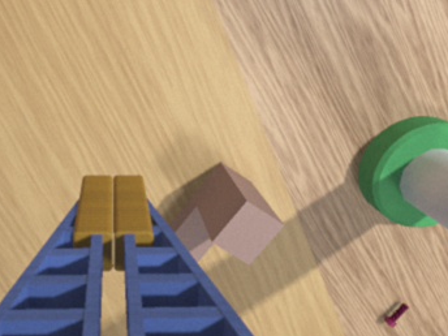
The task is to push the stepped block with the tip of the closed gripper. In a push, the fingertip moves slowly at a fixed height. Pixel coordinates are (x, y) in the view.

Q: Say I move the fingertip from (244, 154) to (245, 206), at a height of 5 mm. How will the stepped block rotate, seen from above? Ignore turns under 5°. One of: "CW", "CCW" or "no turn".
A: CW
